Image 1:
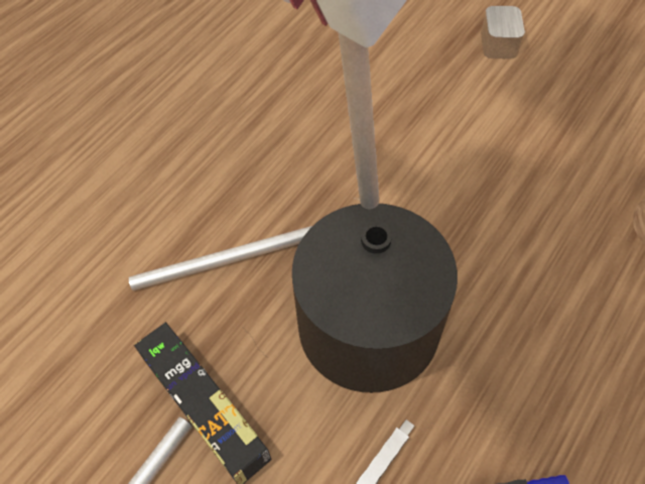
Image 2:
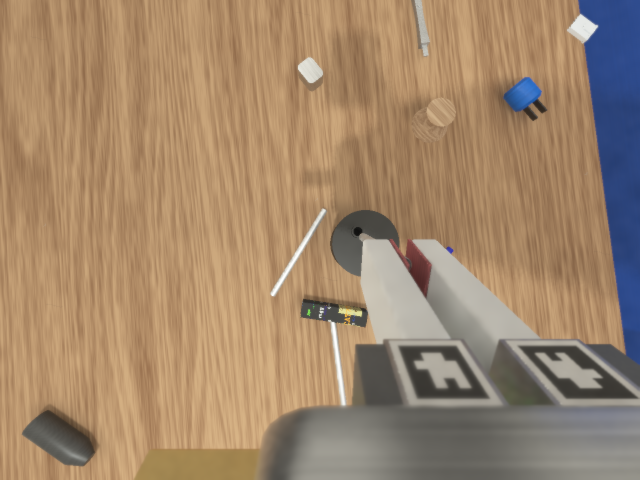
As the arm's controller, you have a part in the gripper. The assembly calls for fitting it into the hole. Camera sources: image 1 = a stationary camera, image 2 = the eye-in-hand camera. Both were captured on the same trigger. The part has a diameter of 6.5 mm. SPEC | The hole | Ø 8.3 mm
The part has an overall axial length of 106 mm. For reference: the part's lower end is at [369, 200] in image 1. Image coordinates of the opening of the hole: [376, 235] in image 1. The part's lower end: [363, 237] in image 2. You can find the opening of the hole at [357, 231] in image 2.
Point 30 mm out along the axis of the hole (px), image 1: [380, 188]
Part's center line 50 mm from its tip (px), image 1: [360, 109]
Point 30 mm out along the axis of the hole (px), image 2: [363, 229]
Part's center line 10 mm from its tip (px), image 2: [365, 238]
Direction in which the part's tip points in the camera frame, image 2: [0.00, -0.10, 0.99]
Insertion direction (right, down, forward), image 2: [0.00, 0.04, 1.00]
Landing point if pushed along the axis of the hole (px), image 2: [357, 238]
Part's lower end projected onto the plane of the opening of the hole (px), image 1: [366, 246]
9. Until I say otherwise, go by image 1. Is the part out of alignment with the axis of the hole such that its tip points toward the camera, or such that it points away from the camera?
Away
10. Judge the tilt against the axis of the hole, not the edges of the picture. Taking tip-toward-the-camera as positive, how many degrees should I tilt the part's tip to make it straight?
6.5 degrees
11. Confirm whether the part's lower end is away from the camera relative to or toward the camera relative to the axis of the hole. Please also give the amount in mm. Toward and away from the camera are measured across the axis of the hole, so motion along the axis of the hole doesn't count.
Toward, 4.9 mm
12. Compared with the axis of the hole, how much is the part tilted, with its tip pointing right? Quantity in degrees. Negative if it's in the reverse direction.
4.7
